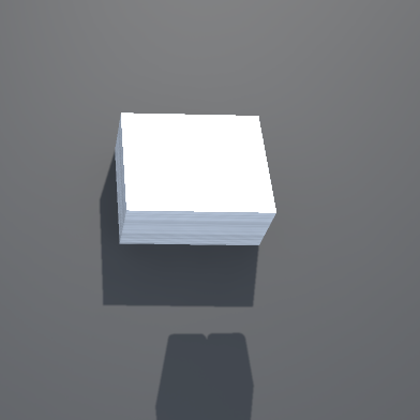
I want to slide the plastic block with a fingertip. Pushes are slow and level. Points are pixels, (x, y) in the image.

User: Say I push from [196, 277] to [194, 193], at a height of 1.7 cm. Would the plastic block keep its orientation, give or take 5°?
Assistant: Yes

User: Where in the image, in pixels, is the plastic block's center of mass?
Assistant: [189, 179]

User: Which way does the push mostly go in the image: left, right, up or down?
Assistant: up
